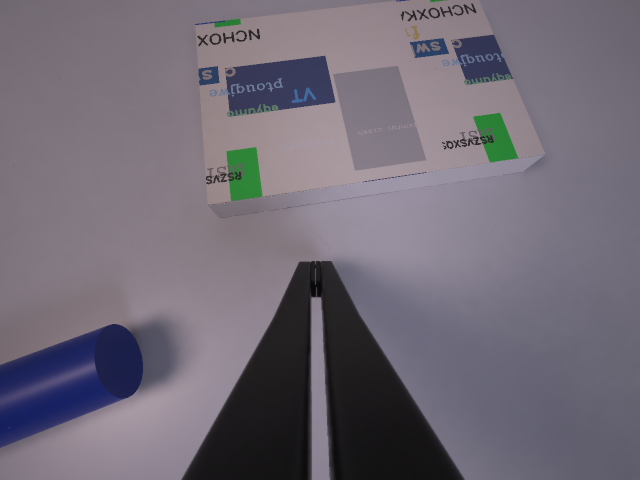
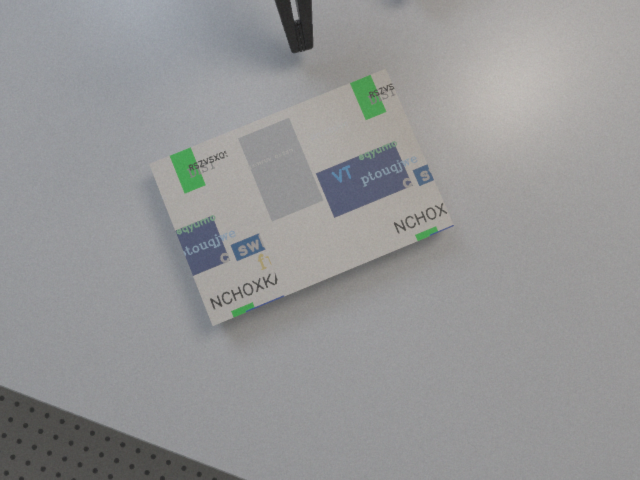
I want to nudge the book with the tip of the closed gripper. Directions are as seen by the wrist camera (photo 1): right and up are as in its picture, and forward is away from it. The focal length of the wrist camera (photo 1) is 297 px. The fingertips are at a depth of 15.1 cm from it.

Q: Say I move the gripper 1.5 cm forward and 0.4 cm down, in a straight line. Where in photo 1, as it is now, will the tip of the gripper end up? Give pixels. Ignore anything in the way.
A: [315, 273]

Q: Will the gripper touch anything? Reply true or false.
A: true
